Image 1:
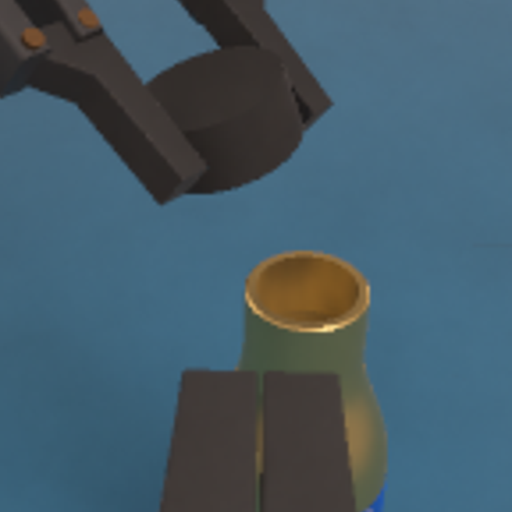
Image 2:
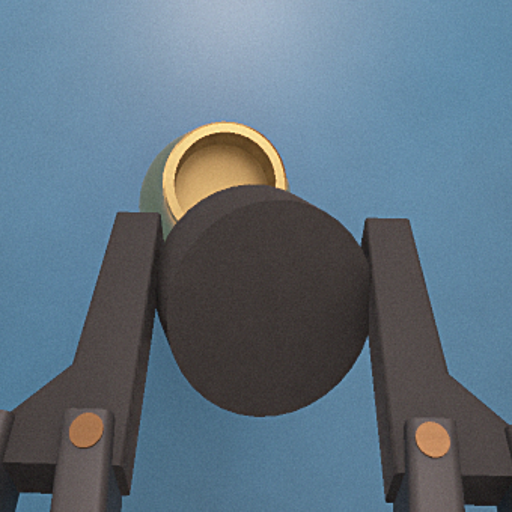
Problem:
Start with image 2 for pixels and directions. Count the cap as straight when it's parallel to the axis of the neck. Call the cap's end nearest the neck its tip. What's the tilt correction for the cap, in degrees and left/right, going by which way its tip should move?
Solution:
10° right
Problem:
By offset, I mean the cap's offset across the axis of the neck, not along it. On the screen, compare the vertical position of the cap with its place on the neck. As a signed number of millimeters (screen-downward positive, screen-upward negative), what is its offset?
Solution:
+21.3 mm
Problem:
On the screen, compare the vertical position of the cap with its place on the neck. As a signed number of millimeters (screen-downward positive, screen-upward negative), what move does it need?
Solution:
-21.3 mm
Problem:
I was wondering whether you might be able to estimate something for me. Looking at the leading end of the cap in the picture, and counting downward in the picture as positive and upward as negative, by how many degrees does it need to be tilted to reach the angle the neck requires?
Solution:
+16°
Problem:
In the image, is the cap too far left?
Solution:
No
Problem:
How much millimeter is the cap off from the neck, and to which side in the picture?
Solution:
2.9 mm to the right
